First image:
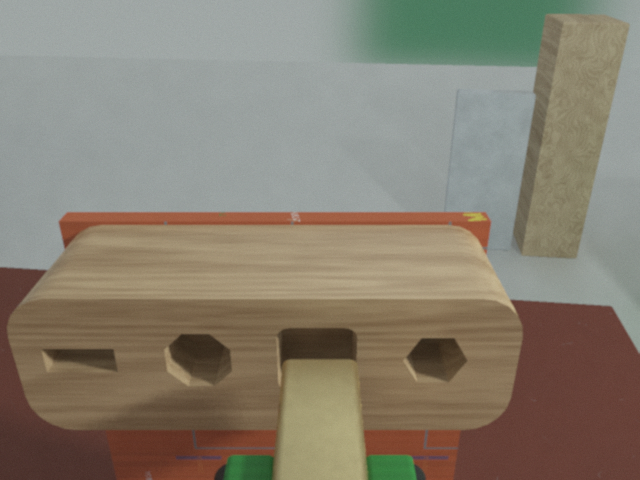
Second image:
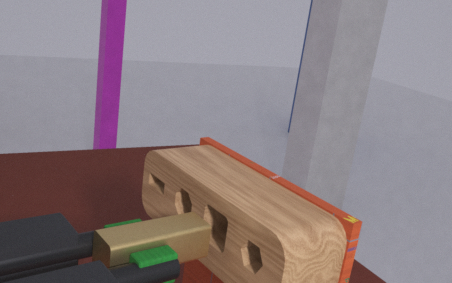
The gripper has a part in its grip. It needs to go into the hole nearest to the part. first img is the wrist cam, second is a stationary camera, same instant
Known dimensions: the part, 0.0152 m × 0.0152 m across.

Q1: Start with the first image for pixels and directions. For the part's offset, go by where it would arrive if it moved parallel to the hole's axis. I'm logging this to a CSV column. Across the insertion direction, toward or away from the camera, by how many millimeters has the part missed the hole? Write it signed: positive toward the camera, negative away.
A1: -1
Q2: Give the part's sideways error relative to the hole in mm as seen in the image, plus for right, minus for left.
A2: +1 mm
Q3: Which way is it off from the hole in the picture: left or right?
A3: Right
